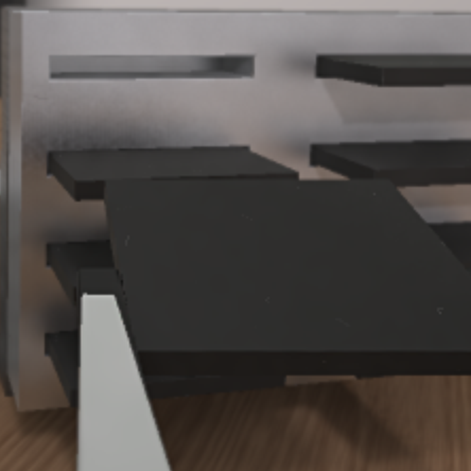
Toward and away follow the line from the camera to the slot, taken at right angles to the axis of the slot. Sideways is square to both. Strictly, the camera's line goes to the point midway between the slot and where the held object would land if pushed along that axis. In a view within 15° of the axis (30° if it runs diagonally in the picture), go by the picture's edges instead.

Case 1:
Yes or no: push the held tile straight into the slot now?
No. Tilt the held tile's back end 20.1° toward the top of the picture and 2.6° to the far side, pivoting on its leading end. Roll it 2.3° clockwise, as seen from its back end. Move the held tile 17 mm toward the top of the picture and 7 mm to the near side. Then push it straight in.
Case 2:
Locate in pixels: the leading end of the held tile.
(245, 189)
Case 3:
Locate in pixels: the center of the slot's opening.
(154, 67)
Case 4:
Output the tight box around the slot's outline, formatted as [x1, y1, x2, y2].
[49, 56, 253, 80]
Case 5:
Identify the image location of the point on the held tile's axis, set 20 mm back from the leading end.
(278, 256)
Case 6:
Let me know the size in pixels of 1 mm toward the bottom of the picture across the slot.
3.9
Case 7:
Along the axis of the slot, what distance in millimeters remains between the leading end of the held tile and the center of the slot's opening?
50 mm
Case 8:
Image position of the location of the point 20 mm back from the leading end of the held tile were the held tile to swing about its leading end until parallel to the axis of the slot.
(304, 222)
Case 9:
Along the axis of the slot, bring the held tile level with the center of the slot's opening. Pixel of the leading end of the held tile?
(152, 137)
